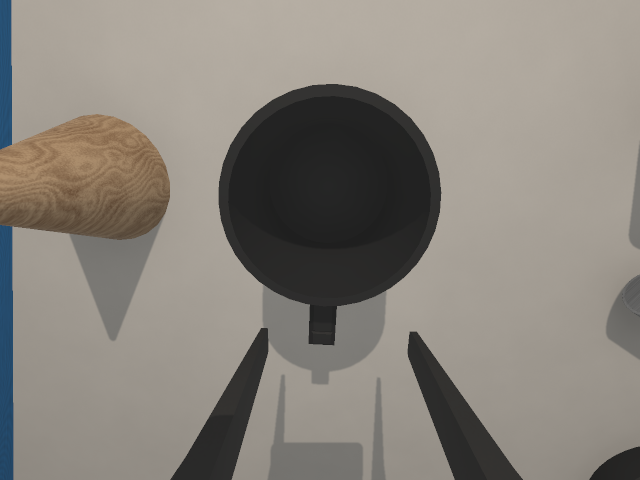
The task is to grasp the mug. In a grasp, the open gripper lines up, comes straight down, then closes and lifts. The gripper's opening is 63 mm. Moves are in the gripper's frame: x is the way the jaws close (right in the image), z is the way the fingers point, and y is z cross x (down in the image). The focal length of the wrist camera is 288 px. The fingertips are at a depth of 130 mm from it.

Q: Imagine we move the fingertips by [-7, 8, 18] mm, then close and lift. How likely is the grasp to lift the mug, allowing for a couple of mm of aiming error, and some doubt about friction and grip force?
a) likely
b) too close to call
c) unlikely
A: b

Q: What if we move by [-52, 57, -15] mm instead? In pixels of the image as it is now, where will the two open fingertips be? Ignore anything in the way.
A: [154, 462] and [290, 466]

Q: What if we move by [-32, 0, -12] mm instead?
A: [185, 354] and [337, 357]

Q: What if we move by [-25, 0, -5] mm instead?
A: [208, 343] and [352, 346]

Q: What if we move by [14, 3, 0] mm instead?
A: [299, 345] and [439, 348]

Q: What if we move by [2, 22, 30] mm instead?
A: [283, 339] and [394, 342]

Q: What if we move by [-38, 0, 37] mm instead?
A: [215, 298] and [324, 300]

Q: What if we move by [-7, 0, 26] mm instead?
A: [264, 308] and [381, 311]

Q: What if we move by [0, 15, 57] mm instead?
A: [286, 305] and [382, 307]
